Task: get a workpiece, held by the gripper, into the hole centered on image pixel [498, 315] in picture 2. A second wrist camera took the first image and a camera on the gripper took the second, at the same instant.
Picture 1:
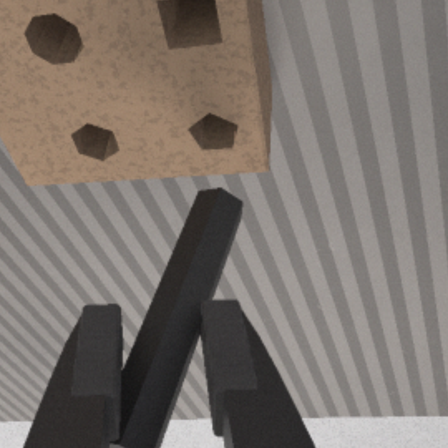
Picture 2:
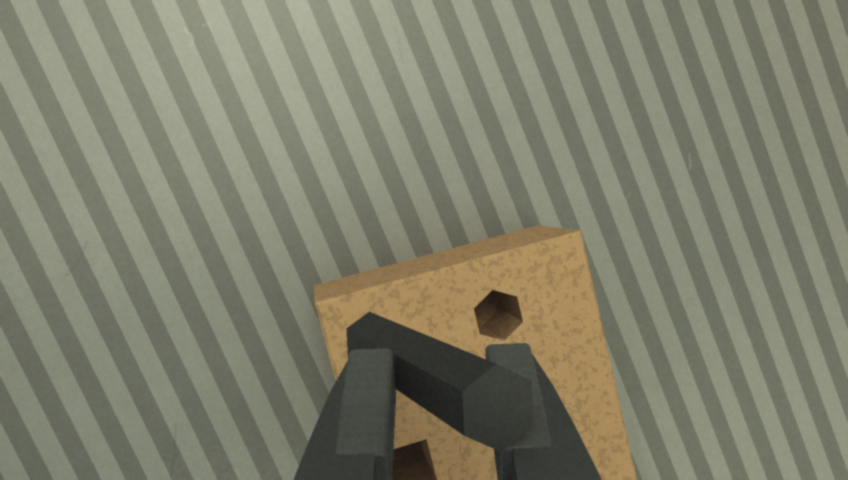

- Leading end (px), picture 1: [220, 204]
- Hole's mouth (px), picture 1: [95, 142]
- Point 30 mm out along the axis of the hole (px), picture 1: [74, 210]
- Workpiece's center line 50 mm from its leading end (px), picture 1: [164, 349]
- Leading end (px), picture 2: [370, 339]
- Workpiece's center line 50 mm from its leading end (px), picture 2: [438, 375]
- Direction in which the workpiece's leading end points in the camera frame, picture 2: [-0.36, -0.02, 0.93]
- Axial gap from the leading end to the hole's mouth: 22.6 mm
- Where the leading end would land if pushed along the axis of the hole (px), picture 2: [364, 325]
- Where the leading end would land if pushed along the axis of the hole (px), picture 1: [225, 152]

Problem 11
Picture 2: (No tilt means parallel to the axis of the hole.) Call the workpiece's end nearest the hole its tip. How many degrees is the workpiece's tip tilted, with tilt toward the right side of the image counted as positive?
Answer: -11.7°

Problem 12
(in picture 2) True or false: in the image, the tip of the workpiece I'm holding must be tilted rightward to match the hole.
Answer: True

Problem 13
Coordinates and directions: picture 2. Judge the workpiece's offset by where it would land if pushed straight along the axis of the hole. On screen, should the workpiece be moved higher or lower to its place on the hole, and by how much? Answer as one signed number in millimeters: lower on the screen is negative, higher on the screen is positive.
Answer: +1.9 mm

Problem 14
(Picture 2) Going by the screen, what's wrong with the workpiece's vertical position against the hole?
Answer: It's low

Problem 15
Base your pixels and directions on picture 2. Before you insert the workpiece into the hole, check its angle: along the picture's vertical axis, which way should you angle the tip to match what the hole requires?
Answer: Up

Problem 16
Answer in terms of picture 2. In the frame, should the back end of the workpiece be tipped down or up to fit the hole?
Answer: down

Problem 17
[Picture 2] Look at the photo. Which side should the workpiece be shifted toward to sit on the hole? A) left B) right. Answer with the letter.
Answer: B

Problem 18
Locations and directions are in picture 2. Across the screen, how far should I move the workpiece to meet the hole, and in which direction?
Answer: 43.0 mm to the right

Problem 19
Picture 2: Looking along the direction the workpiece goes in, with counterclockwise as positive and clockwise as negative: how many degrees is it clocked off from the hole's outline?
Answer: -11.5°

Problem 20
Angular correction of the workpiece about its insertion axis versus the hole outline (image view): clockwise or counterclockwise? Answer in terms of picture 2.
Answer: counterclockwise

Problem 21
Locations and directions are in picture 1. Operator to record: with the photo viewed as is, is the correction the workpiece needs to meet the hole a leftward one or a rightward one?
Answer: Leftward
